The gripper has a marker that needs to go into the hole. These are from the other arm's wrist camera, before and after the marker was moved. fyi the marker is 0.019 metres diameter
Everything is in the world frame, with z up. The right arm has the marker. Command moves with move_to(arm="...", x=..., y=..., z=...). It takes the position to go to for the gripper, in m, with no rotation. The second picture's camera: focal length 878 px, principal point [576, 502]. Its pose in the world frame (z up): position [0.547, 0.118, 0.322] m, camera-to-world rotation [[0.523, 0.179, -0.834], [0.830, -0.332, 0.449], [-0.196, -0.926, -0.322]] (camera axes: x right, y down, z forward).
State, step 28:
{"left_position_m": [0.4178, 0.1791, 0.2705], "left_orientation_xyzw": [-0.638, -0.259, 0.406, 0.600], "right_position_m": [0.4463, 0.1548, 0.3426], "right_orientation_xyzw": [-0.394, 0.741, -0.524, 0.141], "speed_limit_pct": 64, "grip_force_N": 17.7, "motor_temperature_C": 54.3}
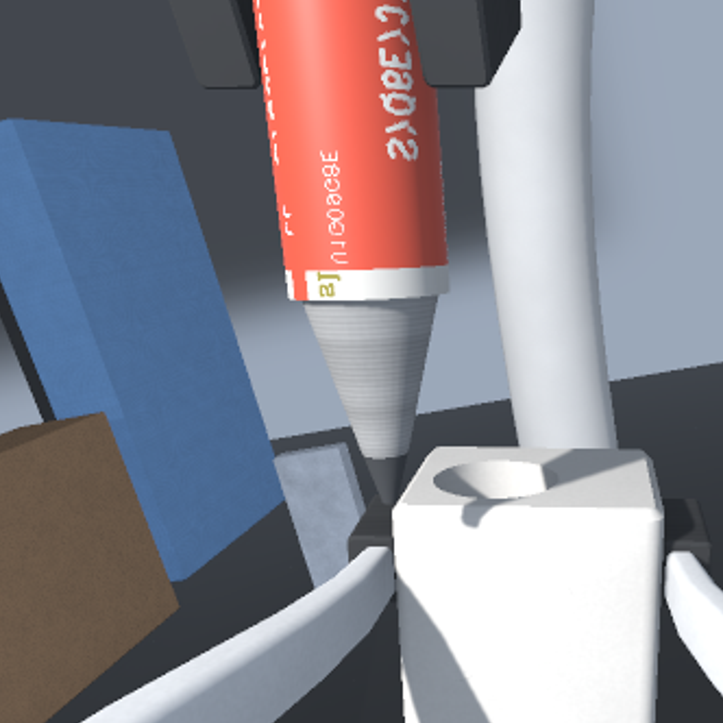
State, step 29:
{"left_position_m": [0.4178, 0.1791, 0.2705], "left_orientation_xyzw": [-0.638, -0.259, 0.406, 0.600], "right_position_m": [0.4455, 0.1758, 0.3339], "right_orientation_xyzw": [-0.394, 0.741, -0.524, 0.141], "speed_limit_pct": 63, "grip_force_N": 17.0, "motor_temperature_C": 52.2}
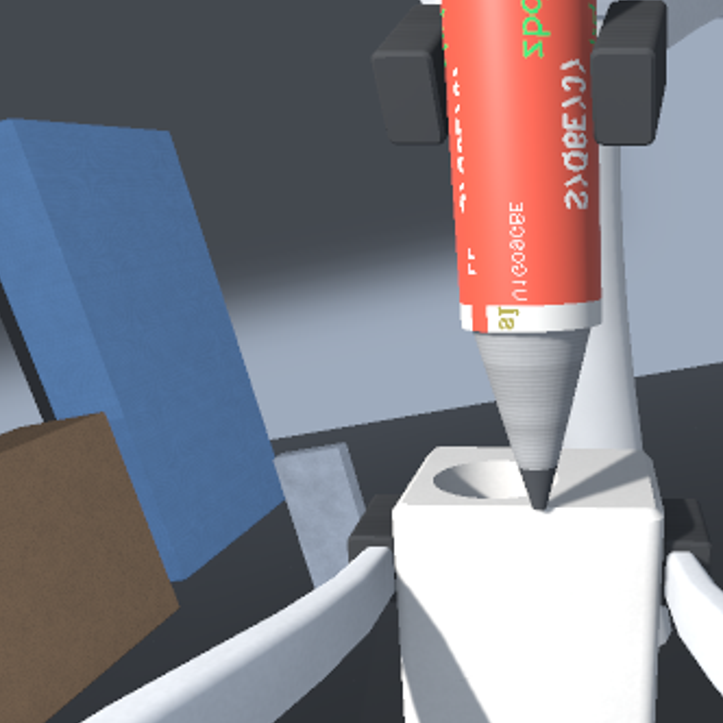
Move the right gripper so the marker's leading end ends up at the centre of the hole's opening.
move_to(arm="right", x=0.4290, y=0.1775, z=0.3352)
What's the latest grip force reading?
17.0 N
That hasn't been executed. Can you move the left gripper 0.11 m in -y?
move_to(arm="left", x=0.4178, y=0.0691, z=0.2705)
